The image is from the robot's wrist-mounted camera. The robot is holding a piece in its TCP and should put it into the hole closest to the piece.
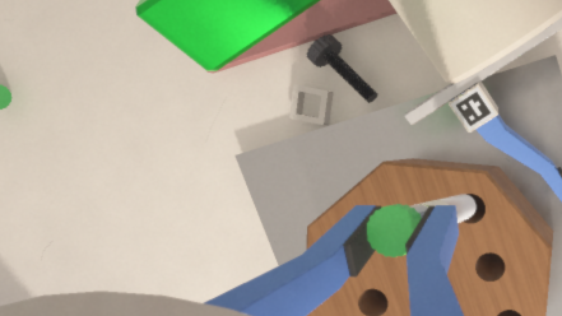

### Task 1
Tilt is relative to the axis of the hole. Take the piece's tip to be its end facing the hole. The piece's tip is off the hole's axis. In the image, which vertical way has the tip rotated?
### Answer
Down

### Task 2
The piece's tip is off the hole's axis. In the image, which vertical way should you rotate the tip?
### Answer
Up

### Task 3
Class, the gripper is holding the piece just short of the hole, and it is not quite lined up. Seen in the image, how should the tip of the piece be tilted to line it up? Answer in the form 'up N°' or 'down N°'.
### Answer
up 3°

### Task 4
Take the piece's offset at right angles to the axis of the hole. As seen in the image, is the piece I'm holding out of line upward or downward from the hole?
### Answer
upward

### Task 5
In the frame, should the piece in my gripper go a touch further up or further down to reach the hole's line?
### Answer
down

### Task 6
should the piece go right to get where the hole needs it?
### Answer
yes

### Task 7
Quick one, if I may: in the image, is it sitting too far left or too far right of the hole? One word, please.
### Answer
left

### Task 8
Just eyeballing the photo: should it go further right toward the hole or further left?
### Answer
It should go further right.
